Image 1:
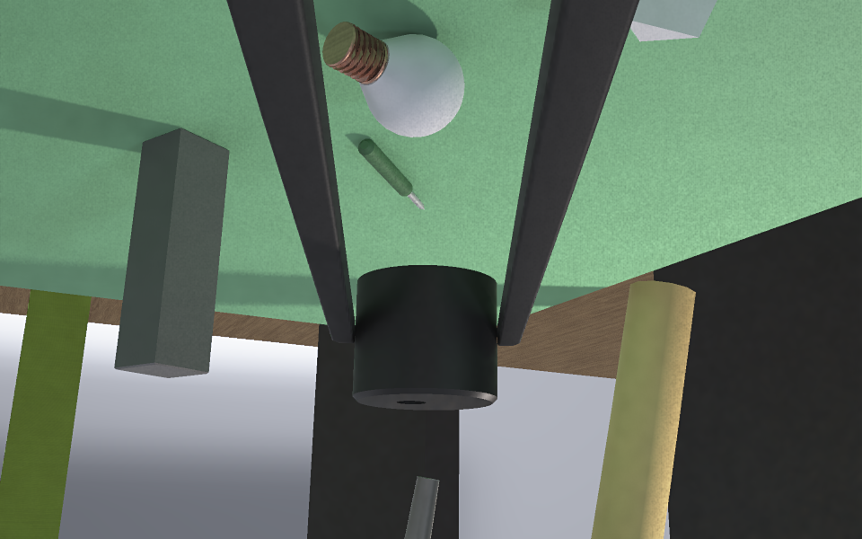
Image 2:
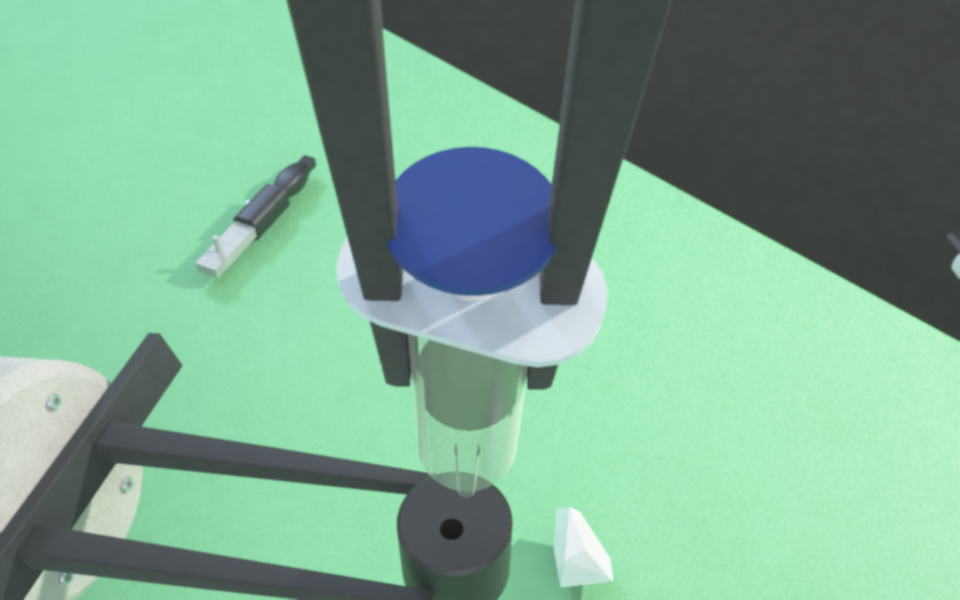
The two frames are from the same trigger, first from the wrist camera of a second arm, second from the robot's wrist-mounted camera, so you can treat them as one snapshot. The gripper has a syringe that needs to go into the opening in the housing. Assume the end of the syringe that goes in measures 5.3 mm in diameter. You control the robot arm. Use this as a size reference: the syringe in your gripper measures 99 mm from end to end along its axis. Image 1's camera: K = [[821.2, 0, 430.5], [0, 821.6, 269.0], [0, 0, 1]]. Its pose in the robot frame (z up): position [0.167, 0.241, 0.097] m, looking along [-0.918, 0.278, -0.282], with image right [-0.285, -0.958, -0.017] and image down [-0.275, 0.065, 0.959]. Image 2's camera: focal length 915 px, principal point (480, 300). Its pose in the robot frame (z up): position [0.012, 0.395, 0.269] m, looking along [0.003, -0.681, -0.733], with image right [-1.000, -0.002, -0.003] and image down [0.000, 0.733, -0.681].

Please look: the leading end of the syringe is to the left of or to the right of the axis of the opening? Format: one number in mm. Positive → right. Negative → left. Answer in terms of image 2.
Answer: 3.6
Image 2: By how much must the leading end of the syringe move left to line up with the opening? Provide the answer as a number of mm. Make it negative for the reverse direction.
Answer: 3.6
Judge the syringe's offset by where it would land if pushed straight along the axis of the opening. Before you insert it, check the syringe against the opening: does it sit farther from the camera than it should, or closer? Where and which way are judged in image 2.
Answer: Farther
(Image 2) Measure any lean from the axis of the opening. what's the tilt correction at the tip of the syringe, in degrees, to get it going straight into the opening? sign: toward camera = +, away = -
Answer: +10.2°
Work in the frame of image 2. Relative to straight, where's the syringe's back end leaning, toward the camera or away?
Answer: It's leaning toward the camera.
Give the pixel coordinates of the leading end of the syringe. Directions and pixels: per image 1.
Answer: (428, 478)
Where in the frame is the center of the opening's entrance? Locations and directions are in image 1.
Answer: (411, 402)
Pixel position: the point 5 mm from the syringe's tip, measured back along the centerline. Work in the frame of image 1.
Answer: (423, 505)
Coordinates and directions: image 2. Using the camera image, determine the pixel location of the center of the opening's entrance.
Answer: (451, 529)
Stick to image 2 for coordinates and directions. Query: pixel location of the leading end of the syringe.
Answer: (466, 488)
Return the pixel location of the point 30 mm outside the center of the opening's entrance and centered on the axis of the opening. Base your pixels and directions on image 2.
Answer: (448, 457)
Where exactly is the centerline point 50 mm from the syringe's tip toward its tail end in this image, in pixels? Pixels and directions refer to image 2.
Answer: (468, 385)
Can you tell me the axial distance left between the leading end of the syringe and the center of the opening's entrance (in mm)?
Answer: 13.8 mm
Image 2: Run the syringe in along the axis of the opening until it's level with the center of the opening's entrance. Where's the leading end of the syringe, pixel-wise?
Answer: (466, 519)
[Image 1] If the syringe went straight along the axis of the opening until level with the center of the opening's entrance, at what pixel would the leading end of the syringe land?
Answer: (429, 404)
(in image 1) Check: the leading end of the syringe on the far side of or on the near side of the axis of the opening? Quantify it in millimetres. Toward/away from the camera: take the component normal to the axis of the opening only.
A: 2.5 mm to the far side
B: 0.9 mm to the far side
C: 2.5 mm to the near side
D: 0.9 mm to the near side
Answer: A
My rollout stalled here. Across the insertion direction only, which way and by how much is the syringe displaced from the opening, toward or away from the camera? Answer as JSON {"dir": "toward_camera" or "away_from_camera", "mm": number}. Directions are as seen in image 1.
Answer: {"dir": "away_from_camera", "mm": 2.5}
